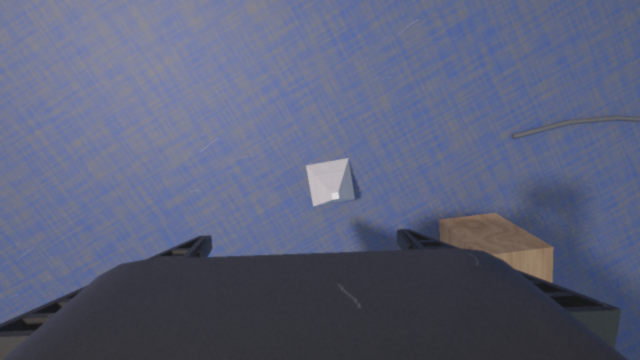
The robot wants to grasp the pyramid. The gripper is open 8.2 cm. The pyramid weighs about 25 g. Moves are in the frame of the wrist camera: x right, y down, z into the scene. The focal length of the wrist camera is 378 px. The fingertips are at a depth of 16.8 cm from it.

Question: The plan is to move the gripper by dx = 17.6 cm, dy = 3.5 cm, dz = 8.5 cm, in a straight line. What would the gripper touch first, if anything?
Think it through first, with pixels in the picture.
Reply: Path of the gripper's tip: (305, 238) to (572, 270)
Height above the table: 17.6 cm to 10.8 cm
Nothing is in the way.
Answer: Nothing
